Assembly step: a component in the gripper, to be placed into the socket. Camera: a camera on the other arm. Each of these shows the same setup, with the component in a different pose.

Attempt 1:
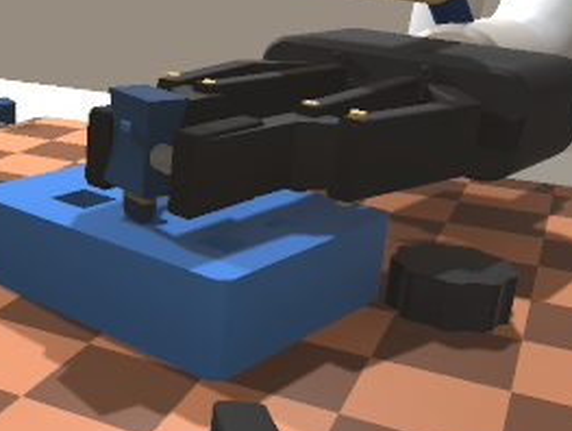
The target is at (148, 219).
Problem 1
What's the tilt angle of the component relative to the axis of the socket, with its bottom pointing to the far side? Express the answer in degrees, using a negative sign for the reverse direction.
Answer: +1
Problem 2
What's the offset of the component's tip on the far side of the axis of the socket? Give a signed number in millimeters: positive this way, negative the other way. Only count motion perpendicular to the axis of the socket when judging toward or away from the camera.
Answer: -1.2
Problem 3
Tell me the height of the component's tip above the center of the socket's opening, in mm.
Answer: 0.3 mm

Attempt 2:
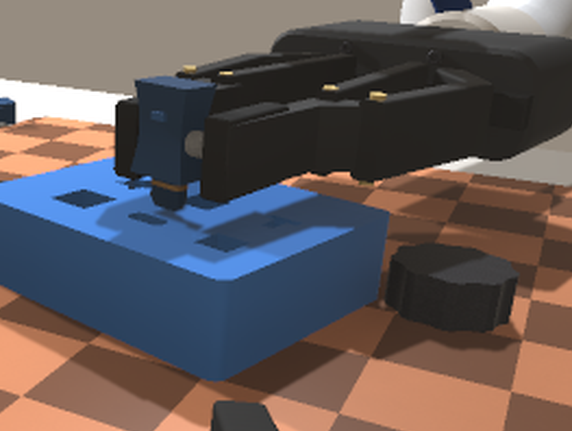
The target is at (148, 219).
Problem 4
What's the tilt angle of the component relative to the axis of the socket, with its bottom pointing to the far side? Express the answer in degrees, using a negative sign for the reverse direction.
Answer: 0
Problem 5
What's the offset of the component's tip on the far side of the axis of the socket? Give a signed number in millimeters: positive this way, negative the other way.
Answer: +7.1
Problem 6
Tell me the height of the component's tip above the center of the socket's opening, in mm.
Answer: 1.8 mm

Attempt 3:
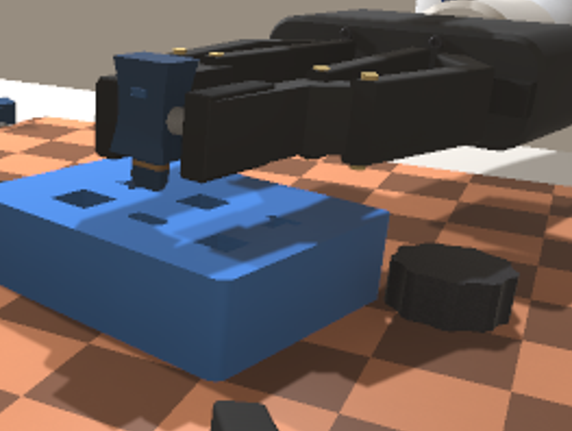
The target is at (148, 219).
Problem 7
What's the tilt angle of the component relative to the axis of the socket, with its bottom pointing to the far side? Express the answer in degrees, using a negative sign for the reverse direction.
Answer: 0
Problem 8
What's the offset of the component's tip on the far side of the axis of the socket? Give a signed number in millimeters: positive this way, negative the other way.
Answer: -0.2
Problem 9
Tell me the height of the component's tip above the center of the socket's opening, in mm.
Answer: 9.4 mm

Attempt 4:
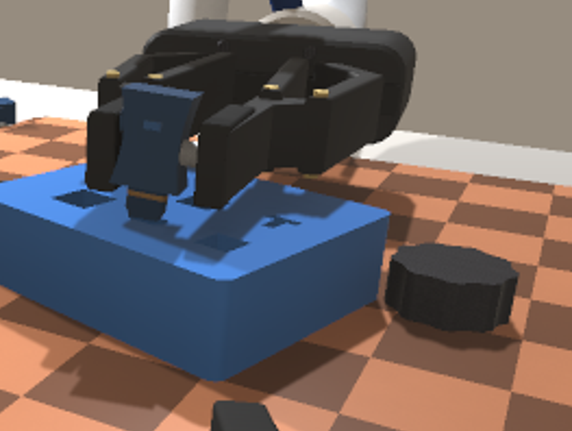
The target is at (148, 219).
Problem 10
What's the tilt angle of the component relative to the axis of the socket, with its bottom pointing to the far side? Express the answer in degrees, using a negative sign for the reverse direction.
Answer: -1
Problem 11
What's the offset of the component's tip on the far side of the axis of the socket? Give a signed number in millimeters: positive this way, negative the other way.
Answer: -1.2
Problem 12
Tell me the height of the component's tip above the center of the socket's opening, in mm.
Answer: 0.9 mm

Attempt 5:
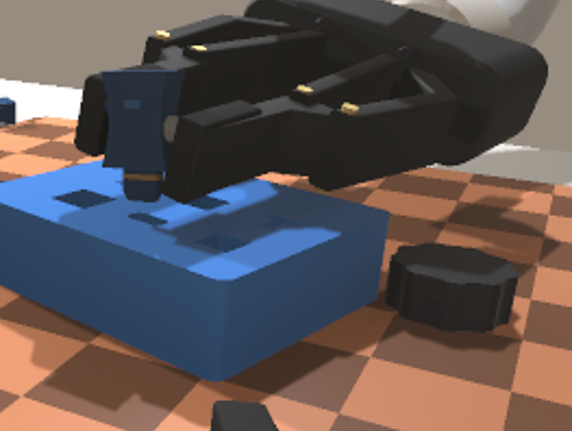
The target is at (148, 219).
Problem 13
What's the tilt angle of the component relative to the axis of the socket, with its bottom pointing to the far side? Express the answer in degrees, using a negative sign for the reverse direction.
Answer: -6
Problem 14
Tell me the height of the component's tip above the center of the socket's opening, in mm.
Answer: 5.5 mm

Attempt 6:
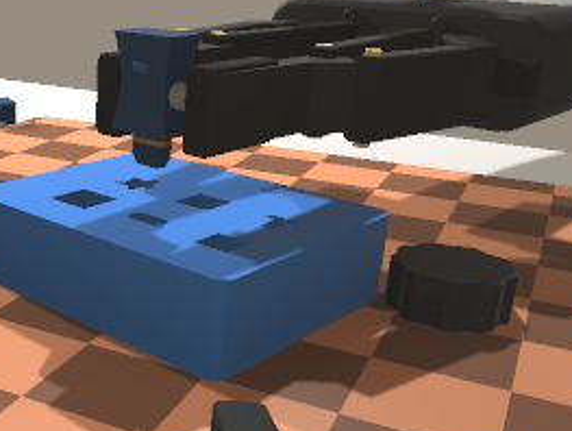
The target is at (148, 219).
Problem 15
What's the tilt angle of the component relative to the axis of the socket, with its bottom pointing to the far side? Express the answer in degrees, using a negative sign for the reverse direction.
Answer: 0
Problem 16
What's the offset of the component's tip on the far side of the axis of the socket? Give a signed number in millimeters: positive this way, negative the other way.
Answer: 0.0
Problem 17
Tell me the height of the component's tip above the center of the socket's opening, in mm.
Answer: 16.0 mm

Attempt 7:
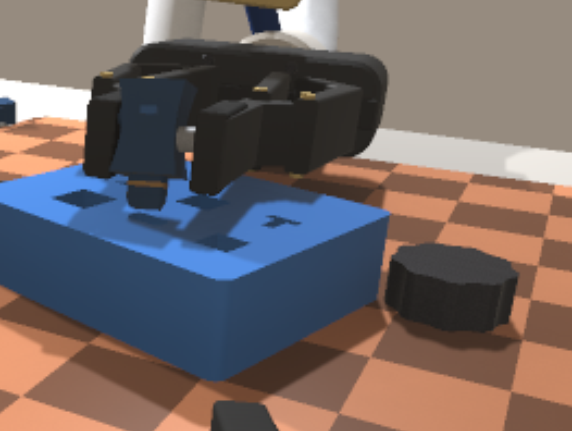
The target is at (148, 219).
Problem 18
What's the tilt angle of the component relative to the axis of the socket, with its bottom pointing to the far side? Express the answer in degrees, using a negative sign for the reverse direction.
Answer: -21
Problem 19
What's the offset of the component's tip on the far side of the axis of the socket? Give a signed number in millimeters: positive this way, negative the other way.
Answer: +1.5
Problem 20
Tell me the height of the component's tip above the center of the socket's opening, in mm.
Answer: 2.5 mm

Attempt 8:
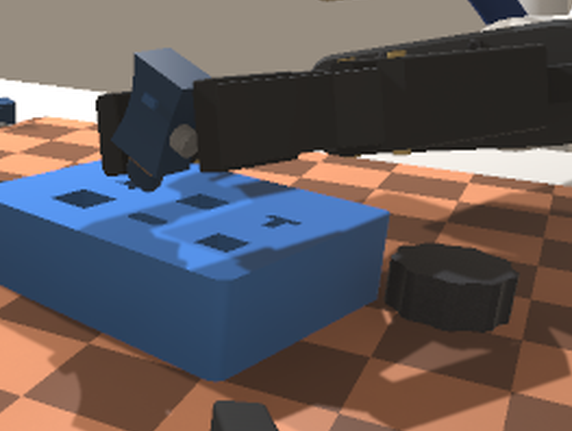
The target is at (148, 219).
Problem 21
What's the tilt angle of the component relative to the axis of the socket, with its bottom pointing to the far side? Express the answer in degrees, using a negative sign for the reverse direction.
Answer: +17
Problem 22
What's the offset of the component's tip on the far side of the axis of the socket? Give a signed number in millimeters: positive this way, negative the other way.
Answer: -1.2
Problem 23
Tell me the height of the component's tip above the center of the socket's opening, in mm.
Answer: 10.7 mm
